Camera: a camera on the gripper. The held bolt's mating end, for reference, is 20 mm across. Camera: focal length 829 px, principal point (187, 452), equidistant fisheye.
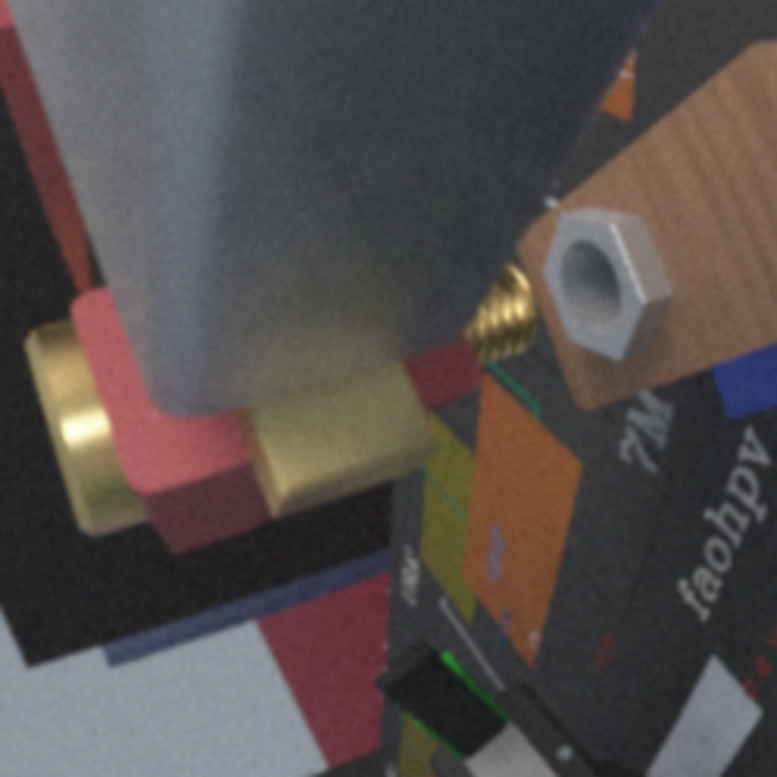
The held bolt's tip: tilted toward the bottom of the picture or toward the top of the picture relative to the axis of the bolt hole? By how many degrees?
0°
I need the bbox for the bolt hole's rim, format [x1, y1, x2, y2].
[560, 240, 620, 332]
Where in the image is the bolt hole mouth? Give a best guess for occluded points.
(589, 286)
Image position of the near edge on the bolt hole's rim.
(618, 278)
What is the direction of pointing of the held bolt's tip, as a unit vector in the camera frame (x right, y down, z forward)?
[0.95, -0.29, 0.15]
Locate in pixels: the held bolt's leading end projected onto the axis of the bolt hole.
(510, 308)
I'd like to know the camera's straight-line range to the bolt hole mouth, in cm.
18.9 cm
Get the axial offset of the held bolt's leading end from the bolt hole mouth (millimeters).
22.5 mm
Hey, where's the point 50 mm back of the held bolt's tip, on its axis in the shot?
(291, 366)
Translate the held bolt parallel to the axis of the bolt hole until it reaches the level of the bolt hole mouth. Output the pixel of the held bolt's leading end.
(591, 283)
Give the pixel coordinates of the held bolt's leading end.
(511, 305)
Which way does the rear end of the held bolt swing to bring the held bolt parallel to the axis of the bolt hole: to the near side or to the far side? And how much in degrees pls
0°
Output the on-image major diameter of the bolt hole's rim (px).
95 px
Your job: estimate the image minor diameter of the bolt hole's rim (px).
56 px
